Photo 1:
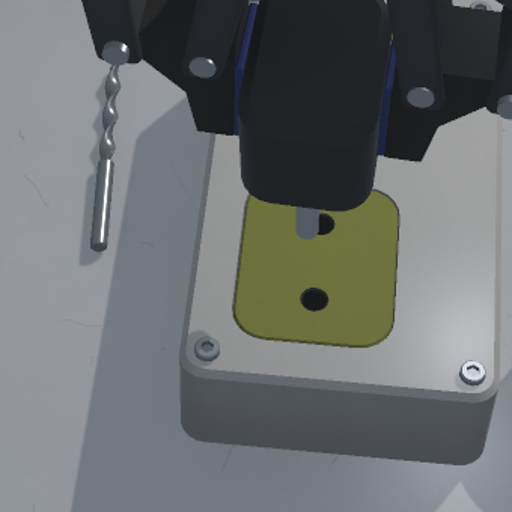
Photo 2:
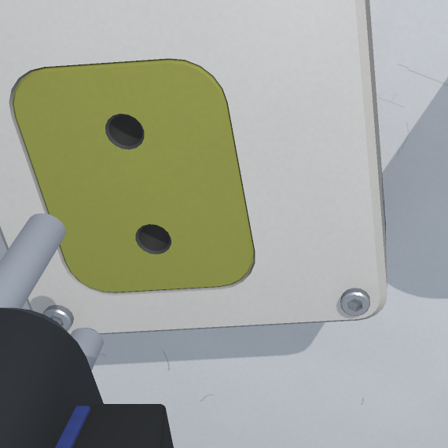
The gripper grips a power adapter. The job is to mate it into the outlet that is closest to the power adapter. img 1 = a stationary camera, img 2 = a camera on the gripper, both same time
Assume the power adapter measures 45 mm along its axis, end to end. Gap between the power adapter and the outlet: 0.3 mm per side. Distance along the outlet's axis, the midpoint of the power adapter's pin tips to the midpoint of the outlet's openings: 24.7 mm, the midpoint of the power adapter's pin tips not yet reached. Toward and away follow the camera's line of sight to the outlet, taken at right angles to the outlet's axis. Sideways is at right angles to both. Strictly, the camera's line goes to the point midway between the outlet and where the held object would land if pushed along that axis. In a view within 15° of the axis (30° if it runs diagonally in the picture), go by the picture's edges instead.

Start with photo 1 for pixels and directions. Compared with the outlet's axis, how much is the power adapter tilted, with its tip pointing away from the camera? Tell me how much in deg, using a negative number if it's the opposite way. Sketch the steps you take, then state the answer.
If it were straight, the power adapter would be seen about 38° from end-on
It's seen about 31° from end-on
Its tail end leans 38 - 31 = 7° closer to the camera, so its tip points farther from the camera
=> 7
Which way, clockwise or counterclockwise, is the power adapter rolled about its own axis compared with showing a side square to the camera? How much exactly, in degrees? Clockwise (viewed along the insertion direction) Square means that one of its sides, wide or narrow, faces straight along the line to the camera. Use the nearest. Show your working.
Across its tip, its midline runs from (303, 186) to (325, 189)
Square to the camera, that would run from (303, 188) to (325, 188)
So it's rolled about 8° clockwise
=> clockwise, 8 degrees
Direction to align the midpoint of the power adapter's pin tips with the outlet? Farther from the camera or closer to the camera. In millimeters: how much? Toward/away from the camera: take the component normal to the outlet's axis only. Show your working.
Photo 1: tip at (314, 188), outlet at (317, 261)
Photo 2: tip at (69, 284), outlet at (139, 187)
Let g be the gap along the axis, d the offset away from photo 1's camera, and s the offset to the right in photo 1
s ≈ -1.8 mm
In photo 1 it looks 13.9 mm out along the axis: 0.59 g + 0.81 d = 13.9
In photo 2 it looks 14.9 mm out along the axis: 0.54 g - 0.64 d - 0.55 s = 14.9
Solving: g = 24.7 mm, d = -0.9 mm
=> farther, 0.9 mm
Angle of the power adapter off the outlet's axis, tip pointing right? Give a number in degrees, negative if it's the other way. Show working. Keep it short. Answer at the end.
Tip at (314, 188)
30 mm back along its center line: (315, 101)
If it were straight, that would be at (322, 85)
The difference has a component of 5.3 px left
At about 5.59 px/mm, that's 5.3 / 5.59 = 0.9 mm
Its tail end leans asin(0.9 / 30) = 2° that way, so its tip points right
=> 2
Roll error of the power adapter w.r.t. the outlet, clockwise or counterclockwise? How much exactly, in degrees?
clockwise, 4 degrees
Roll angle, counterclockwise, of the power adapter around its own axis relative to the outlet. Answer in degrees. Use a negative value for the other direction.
-4
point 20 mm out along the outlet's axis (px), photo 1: (322, 200)
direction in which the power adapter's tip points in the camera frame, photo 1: [0.02, 0.52, 0.85]
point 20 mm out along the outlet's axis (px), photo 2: (95, 258)
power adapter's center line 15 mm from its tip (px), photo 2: (19, 378)
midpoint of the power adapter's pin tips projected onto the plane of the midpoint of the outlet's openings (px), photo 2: (129, 193)
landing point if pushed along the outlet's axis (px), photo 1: (308, 263)
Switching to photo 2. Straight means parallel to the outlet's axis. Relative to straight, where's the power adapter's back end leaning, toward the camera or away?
It's leaning away from the camera.
